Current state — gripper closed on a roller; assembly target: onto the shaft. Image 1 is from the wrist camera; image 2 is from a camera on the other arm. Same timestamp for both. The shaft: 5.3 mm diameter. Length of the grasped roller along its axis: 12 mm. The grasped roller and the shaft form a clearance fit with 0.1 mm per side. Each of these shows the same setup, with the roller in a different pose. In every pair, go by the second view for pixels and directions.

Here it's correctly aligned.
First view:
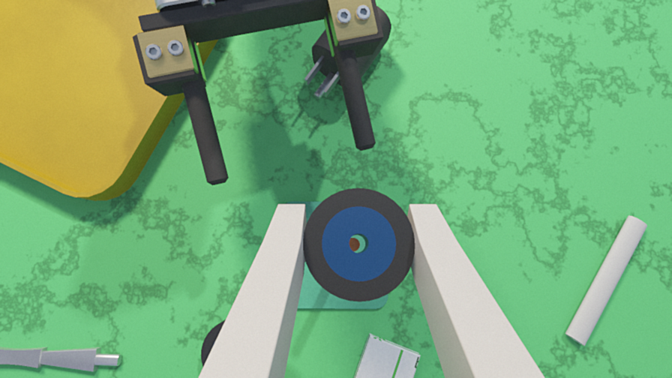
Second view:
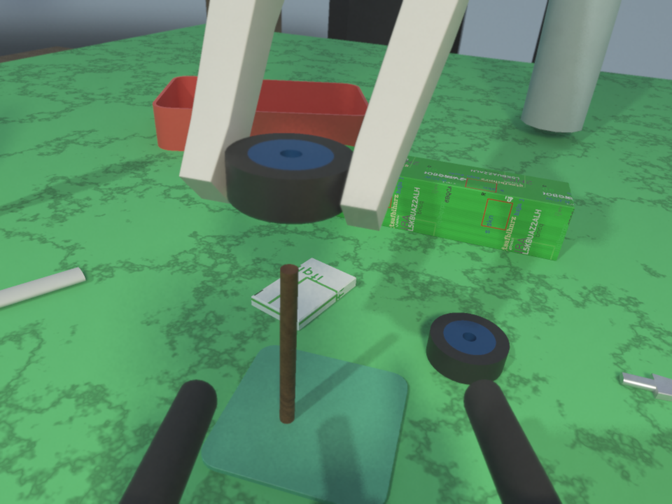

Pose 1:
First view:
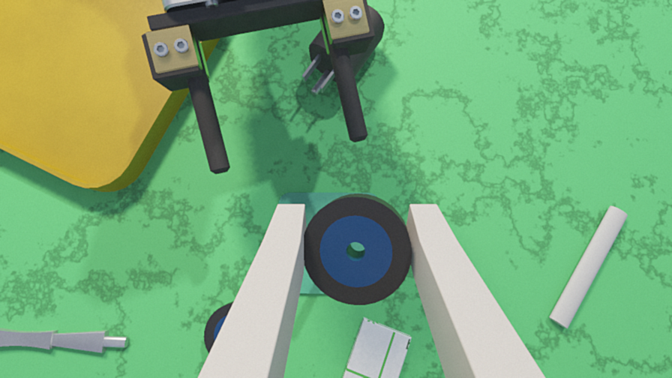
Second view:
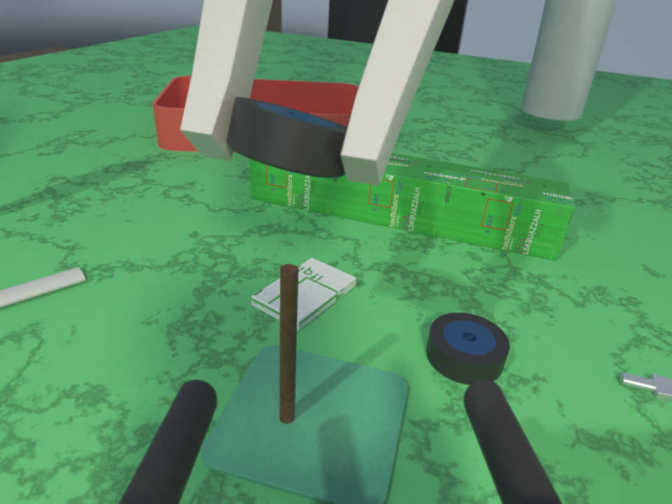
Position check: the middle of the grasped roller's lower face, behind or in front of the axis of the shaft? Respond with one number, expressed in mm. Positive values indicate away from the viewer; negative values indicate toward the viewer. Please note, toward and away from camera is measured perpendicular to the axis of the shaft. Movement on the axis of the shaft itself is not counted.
7.0
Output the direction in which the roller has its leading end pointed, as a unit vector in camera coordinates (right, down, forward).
[-0.27, 0.91, 0.33]
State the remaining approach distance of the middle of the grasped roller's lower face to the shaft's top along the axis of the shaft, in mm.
30.1 mm

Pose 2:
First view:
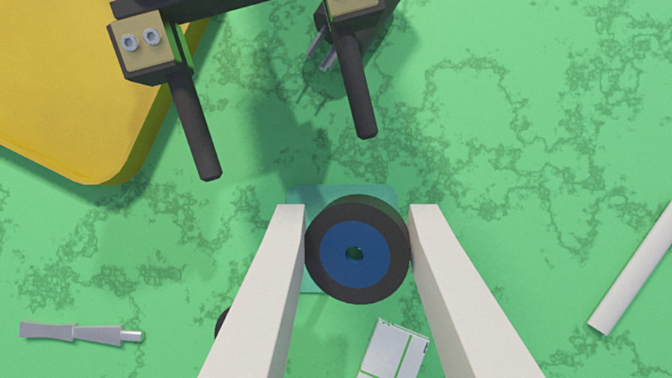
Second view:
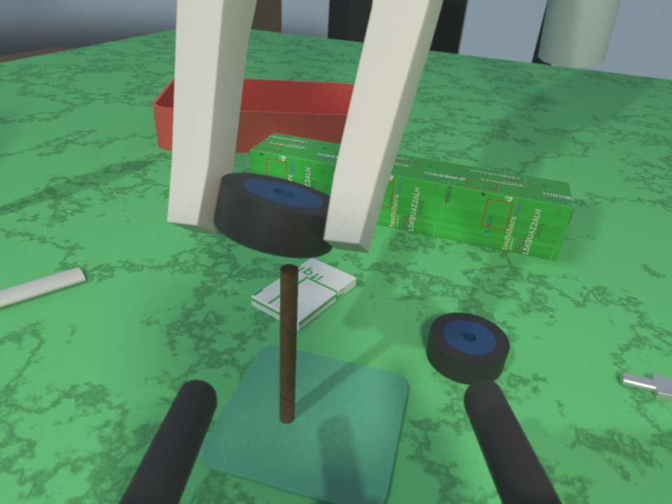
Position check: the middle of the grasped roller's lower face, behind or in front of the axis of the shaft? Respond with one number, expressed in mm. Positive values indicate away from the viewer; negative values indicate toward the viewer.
-1.7
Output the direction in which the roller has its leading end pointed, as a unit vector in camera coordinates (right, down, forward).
[-0.27, 0.90, 0.33]
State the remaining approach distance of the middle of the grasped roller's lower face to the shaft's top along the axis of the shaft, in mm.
12.4 mm
